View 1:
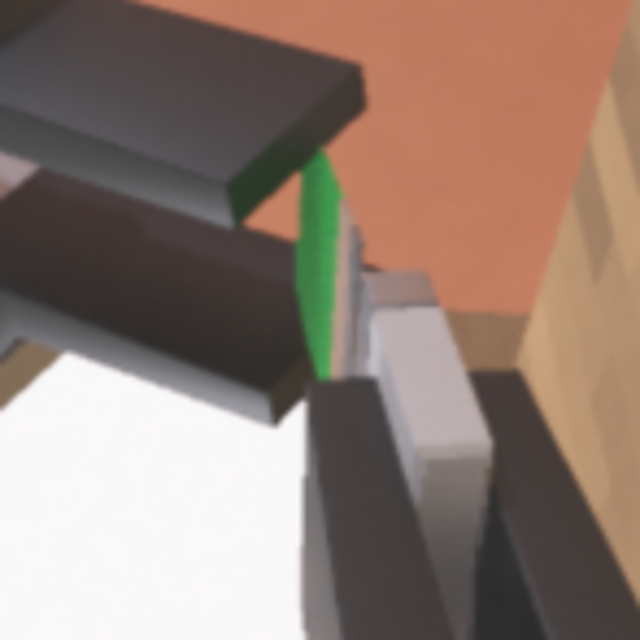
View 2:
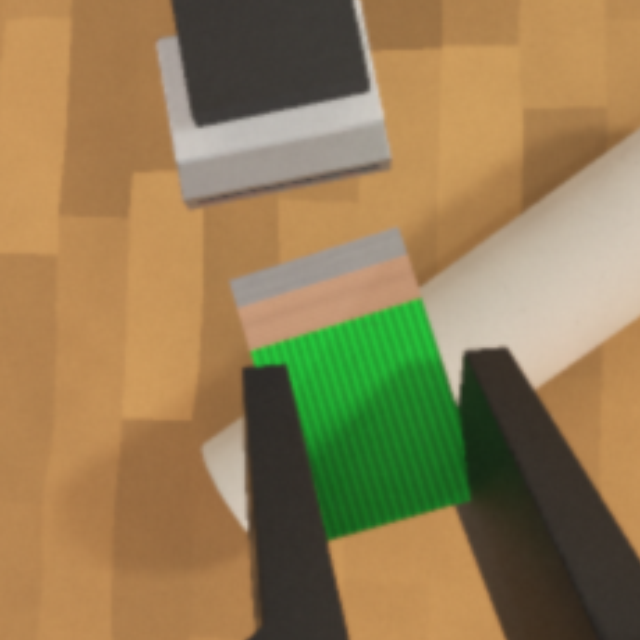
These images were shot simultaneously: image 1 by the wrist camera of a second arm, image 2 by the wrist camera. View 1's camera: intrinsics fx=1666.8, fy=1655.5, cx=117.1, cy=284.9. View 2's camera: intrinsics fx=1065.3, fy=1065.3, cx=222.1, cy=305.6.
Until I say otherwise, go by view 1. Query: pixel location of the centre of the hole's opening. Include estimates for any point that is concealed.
(385, 409)
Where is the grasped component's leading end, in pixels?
(354, 357)
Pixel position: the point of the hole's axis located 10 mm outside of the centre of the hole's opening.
(366, 344)
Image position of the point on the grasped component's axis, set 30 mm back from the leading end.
(308, 227)
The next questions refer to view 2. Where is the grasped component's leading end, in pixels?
(313, 254)
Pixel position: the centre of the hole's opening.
(287, 185)
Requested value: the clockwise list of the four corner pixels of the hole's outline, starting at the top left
(197, 201), (378, 164), (377, 169), (199, 204)
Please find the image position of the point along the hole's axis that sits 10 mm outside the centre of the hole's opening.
(300, 255)
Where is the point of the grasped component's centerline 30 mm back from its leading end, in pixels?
(381, 471)
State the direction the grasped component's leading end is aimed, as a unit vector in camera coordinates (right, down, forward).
[-0.28, -0.94, 0.20]
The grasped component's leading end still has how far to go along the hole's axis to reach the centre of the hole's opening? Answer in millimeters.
10 mm
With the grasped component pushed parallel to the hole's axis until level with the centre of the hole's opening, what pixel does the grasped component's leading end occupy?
(299, 180)
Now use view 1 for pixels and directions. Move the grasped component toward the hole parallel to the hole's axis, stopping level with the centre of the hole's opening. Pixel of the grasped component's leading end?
(373, 425)
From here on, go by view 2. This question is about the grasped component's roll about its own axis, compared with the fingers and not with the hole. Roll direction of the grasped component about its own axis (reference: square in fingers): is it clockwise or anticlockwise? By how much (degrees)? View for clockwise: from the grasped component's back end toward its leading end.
Anticlockwise, 12 deg
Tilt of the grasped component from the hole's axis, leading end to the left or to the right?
Left
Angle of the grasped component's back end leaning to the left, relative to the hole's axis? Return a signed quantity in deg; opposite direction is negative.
-7
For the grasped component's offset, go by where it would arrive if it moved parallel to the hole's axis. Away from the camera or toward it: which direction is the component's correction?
Away from the camera.
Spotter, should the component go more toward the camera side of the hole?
No
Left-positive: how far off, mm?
-2 mm
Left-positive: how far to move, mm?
2 mm
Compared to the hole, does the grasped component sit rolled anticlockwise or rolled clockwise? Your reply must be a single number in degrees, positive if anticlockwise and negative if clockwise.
2
